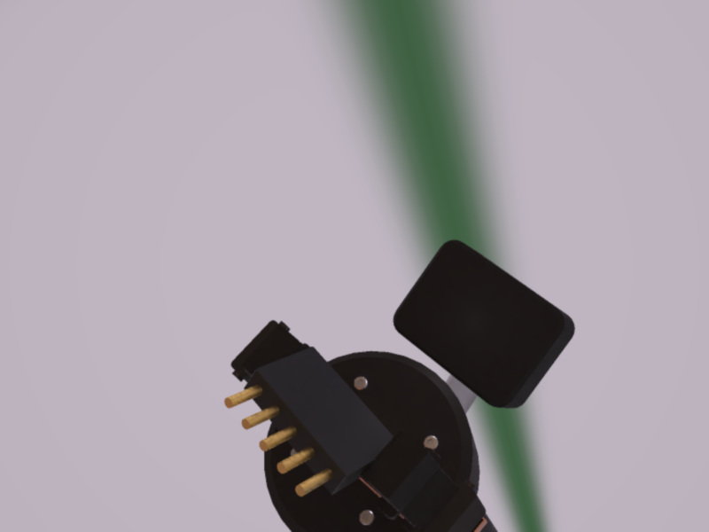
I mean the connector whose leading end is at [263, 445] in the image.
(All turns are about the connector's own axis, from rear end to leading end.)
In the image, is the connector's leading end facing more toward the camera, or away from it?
Toward
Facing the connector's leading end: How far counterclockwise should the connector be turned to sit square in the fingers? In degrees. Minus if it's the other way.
10
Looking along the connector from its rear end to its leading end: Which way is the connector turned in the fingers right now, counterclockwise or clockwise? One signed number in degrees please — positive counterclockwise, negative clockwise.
10
